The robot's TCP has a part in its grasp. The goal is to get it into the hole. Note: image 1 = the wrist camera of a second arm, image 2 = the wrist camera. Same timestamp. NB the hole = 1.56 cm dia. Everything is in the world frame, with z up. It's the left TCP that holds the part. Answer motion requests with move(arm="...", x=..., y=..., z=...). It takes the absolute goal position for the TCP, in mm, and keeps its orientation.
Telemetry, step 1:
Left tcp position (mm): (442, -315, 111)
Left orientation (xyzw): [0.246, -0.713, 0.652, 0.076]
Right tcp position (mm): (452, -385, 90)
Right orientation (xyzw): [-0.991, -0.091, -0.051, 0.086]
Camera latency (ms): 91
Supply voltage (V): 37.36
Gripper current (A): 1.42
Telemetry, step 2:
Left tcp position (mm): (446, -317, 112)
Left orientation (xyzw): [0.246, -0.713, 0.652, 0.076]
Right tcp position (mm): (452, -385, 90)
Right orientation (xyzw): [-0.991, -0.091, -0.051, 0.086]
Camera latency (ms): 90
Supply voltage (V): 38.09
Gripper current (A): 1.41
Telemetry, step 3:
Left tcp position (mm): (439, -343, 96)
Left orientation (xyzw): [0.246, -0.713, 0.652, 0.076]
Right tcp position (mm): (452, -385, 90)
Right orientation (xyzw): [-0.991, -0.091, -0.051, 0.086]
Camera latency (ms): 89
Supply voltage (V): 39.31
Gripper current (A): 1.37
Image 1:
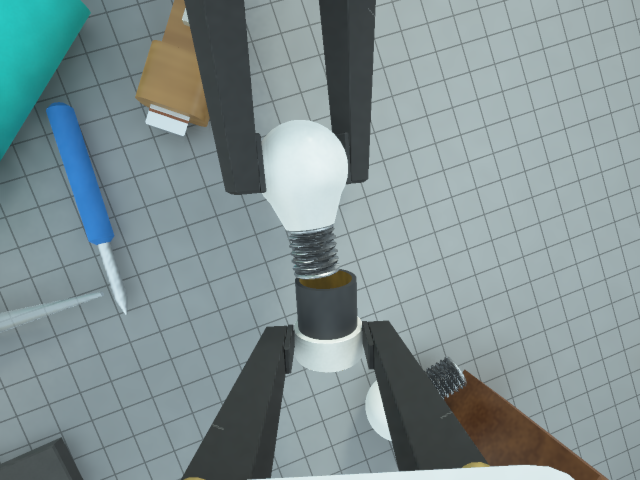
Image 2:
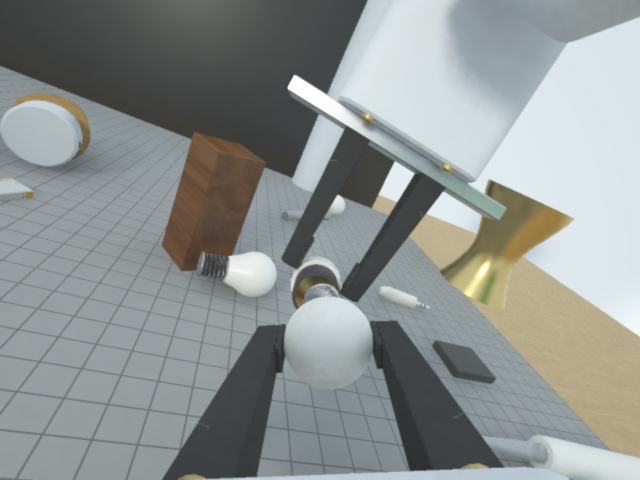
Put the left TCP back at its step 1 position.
move(arm="left", x=442, y=-315, z=111)
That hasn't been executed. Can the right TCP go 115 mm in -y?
move(arm="right", x=452, y=-500, z=90)
